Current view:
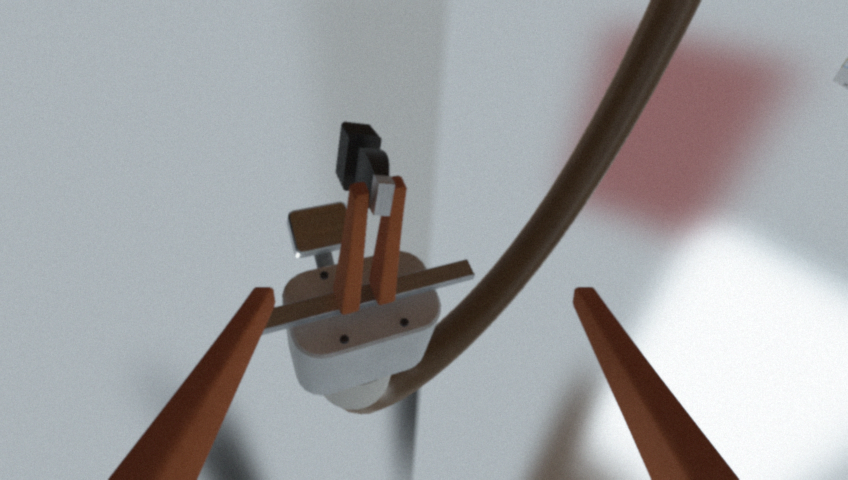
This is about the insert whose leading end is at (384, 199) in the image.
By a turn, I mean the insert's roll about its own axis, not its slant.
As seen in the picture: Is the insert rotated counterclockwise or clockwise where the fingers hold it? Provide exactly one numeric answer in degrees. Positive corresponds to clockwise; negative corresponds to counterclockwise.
+13
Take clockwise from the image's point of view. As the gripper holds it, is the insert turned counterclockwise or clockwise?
Clockwise
